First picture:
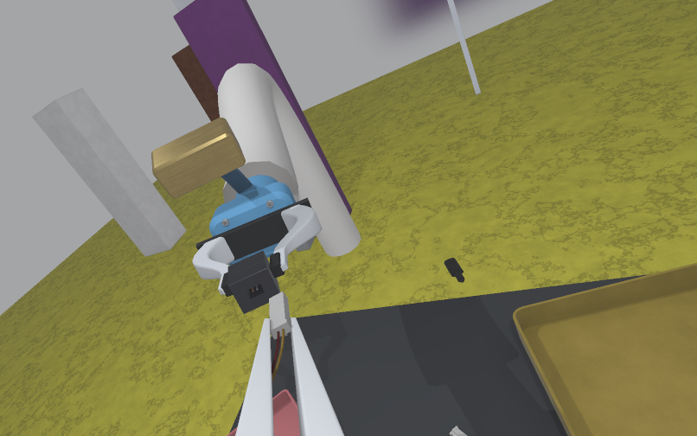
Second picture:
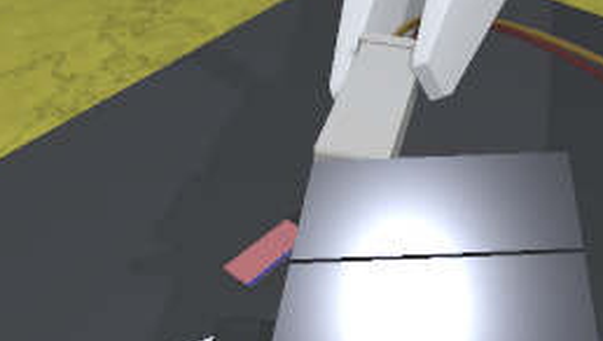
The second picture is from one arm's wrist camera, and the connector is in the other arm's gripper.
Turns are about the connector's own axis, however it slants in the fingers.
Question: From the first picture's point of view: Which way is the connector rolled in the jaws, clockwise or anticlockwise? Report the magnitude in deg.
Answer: anticlockwise, 31°
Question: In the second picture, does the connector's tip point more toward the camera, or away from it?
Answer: toward
